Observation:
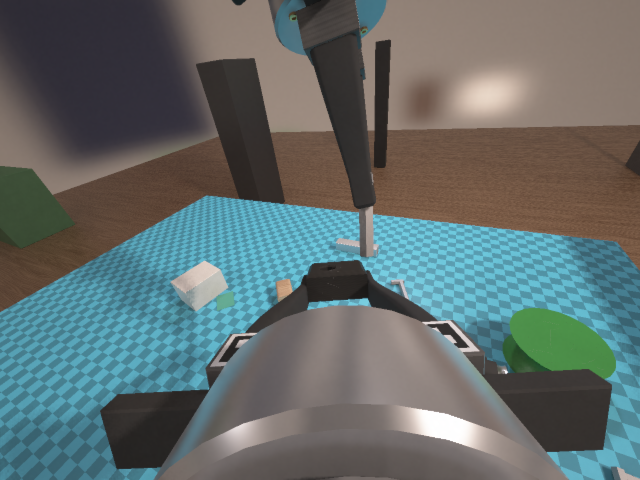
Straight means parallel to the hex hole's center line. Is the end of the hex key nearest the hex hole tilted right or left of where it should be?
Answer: left

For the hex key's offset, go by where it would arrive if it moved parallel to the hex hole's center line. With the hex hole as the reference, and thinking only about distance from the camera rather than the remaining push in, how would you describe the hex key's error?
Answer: Further from the camera than the target

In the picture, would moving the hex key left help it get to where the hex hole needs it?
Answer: Yes

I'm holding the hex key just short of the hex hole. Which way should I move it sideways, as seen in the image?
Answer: Left.
